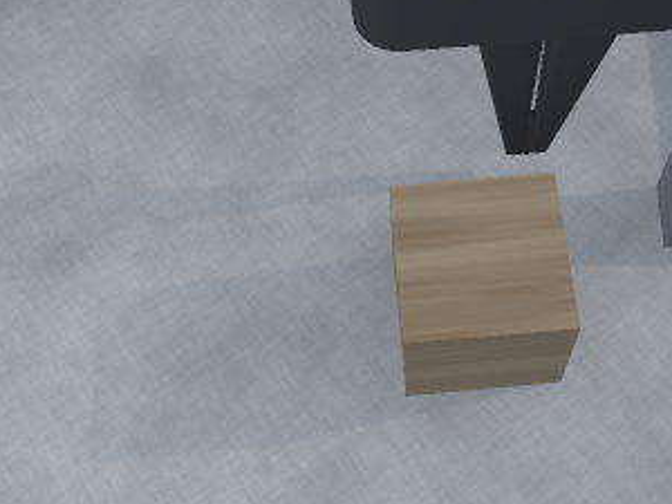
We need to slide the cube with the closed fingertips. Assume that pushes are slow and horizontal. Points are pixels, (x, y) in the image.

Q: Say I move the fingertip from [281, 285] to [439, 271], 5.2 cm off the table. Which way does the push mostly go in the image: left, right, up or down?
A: right

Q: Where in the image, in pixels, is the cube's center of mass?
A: [477, 287]

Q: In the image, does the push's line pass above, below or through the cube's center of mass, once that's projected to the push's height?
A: Through it

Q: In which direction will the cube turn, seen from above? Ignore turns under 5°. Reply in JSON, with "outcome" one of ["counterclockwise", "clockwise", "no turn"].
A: {"outcome": "no turn"}
